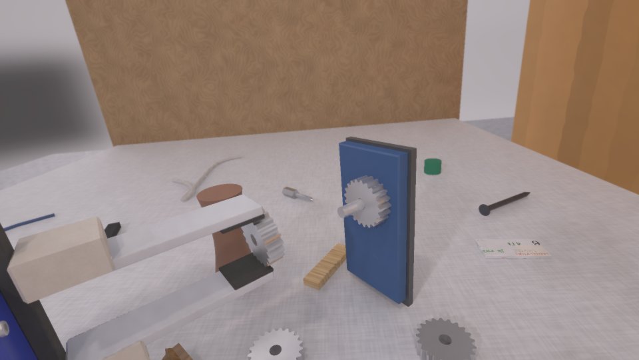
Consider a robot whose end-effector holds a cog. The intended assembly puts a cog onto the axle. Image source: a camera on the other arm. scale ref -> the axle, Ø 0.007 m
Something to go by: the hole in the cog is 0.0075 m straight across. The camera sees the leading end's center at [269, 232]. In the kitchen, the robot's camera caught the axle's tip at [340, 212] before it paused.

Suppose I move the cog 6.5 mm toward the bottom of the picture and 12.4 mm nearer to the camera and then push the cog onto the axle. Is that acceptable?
No. Swing the cog's tail end 4° toward the top of the picture and 3° nearer to the camera, pivoting on its leading end. Then make that move, and slide it straight on.
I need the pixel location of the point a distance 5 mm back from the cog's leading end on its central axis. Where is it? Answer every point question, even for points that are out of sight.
[261, 236]
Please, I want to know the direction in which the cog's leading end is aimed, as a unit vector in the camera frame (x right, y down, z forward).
[0.78, -0.36, 0.51]
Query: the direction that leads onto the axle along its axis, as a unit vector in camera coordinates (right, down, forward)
[0.79, -0.28, 0.55]
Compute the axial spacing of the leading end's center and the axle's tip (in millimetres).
43.2
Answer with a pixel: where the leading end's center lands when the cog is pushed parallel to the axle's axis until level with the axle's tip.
[326, 207]
